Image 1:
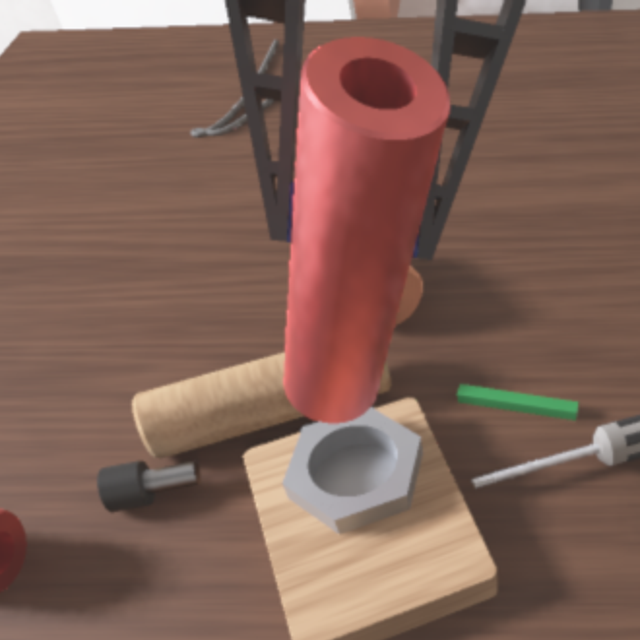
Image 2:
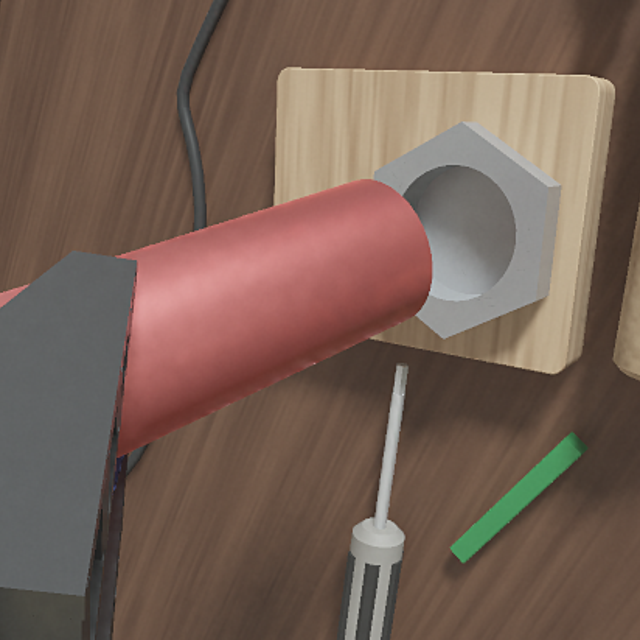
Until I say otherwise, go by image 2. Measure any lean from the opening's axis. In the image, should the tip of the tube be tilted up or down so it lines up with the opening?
down
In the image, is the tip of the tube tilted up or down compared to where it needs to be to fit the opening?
up
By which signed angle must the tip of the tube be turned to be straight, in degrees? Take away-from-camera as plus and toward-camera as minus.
+18°
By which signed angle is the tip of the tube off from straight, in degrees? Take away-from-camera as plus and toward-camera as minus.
-18°
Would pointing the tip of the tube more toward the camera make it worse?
Yes
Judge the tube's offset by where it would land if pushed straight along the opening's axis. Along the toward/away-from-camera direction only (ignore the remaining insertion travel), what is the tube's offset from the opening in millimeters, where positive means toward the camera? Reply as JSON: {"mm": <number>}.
{"mm": 1.3}
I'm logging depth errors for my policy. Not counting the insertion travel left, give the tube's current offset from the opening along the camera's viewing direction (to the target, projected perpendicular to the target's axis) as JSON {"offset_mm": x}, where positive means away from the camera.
{"offset_mm": -1.3}
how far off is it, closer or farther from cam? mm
closer, 1.3 mm
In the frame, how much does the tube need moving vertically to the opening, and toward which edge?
0.8 mm, toward the top edge
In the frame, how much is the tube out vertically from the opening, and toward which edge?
0.8 mm, toward the bottom edge
